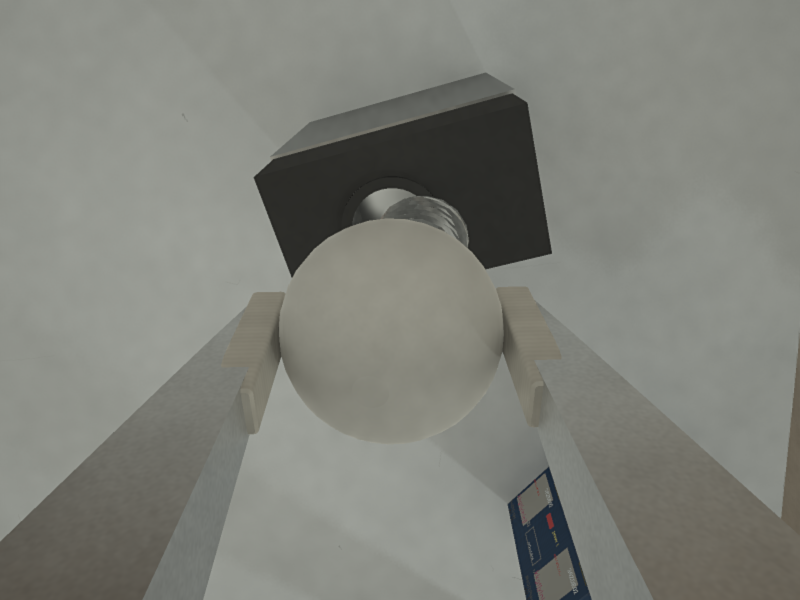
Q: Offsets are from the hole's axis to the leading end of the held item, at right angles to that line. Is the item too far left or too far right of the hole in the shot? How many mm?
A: Right, 9.1 mm

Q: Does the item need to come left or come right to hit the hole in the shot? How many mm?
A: Left, 9.1 mm

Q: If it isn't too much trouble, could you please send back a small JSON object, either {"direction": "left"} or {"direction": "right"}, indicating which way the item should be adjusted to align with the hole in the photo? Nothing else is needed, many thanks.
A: {"direction": "left"}

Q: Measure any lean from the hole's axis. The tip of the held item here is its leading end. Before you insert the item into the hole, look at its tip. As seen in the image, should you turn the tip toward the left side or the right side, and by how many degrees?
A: The left side, 7 degrees

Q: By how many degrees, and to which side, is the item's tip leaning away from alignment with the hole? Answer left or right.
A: 7 degrees, right

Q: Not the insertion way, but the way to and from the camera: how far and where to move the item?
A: 7.1 mm farther from the camera

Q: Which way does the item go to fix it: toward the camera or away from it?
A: Away from the camera, 7.1 mm.
